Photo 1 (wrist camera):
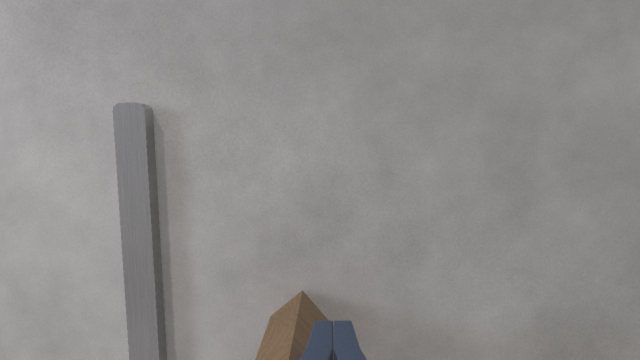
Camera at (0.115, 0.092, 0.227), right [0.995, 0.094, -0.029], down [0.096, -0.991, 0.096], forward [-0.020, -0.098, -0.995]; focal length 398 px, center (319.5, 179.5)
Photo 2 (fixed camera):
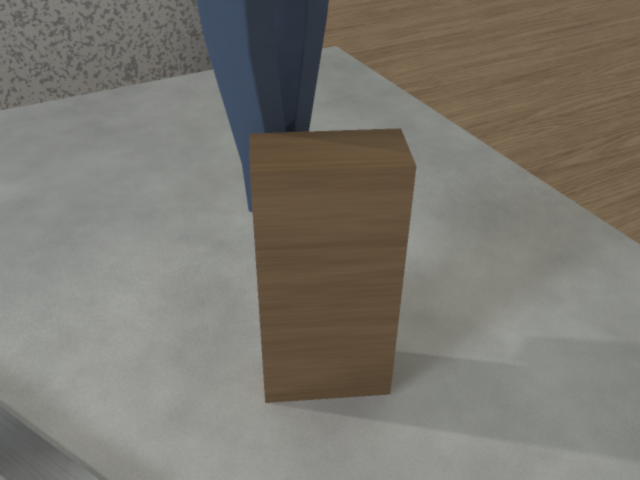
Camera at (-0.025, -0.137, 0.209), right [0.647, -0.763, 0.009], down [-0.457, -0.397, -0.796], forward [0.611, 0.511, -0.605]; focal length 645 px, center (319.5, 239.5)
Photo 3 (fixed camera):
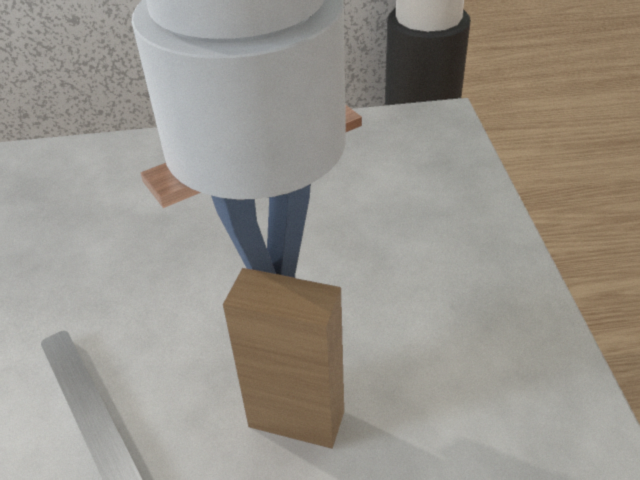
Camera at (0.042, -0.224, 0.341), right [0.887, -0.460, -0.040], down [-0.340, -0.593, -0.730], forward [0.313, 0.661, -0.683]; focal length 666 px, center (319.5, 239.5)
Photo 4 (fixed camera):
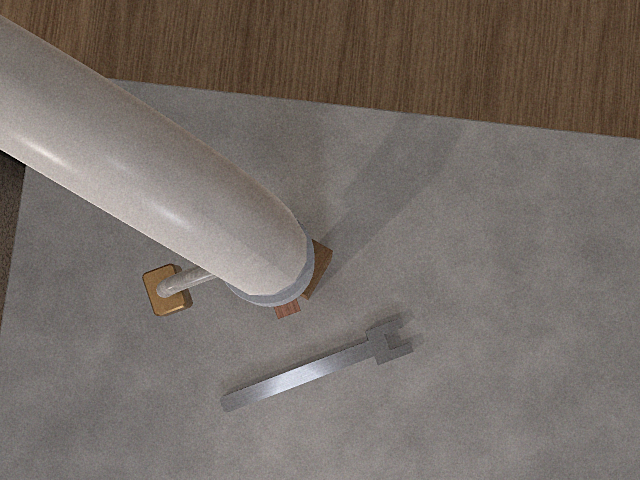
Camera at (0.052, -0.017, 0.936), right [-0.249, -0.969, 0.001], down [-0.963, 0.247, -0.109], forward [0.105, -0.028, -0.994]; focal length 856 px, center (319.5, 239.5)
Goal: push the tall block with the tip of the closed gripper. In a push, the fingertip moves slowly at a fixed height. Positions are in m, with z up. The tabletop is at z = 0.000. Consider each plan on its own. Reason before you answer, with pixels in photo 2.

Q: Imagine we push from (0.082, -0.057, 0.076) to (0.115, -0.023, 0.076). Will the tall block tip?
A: Center of mass: (327, 277)
Path: (343, 326) to (326, 230)
The push is 0.076 m up, and the edge of the base is 0.012 m past the center of mass.
Tipping takes table friction over about 0.2, and most tables have more.
Answer: Yes

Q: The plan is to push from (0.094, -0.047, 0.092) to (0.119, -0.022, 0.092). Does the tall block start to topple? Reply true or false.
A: Center of mass: (327, 277)
Path: (342, 248) to (330, 184)
The push is 0.092 m up, and the edge of the base is 0.013 m past the center of mass.
Tipping takes table friction over about 0.1, and most tables have more.
Answer: true
